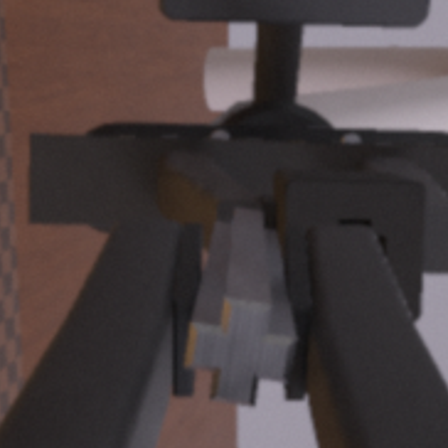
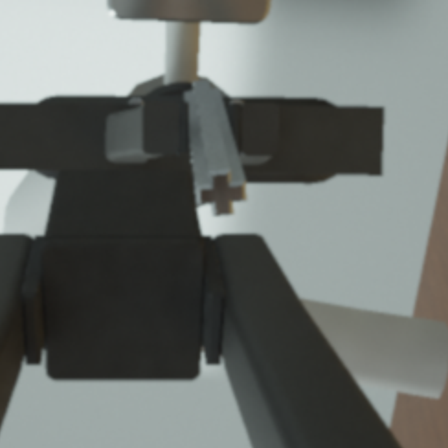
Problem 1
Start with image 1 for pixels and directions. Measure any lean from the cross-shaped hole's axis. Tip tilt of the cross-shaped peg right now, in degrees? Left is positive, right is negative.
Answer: -2.4°
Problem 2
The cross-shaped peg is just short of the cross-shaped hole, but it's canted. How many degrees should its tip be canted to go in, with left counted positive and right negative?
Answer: +2.4°
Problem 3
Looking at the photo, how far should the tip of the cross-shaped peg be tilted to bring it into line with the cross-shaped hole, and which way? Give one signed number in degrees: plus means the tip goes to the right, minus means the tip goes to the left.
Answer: -2.4°
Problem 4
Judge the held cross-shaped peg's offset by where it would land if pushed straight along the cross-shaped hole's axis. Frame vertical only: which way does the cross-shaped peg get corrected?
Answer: Toward the bottom
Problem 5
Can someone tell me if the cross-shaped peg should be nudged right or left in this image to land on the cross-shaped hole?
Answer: It should be nudged right.
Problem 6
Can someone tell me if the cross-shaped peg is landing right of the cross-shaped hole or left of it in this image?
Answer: It's landing left of it.
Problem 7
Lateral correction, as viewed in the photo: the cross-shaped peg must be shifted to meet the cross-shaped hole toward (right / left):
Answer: Right
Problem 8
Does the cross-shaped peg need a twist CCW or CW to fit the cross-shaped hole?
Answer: It needs a 7.3° twist CCW.
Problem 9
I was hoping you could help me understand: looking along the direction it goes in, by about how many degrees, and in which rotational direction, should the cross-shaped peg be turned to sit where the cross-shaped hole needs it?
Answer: 7.3° counterclockwise
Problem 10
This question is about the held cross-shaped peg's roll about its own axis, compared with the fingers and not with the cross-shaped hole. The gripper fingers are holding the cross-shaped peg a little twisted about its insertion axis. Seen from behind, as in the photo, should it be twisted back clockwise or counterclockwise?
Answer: Counterclockwise
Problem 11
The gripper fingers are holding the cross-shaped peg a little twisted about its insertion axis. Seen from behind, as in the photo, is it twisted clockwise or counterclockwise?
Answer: Clockwise
